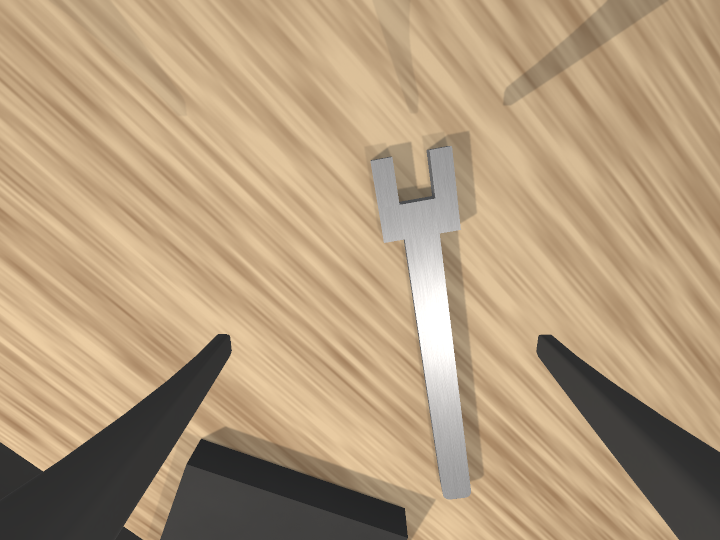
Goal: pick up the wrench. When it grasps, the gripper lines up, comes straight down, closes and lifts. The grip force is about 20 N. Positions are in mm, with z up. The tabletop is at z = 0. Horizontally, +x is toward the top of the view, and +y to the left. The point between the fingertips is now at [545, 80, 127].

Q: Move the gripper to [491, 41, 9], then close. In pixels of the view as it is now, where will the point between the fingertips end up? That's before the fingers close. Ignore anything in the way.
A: [434, 332]

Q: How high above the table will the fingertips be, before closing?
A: 9 mm

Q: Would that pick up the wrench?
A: Yes.

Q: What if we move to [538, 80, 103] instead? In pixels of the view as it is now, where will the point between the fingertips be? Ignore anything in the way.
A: [380, 330]

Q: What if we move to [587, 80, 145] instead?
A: [388, 232]

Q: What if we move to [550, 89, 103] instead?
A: [356, 303]

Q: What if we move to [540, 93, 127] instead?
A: [344, 356]

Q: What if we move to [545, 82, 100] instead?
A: [374, 311]

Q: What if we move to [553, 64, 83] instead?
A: [416, 280]

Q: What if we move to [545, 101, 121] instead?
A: [322, 335]

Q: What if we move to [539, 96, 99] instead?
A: [340, 324]
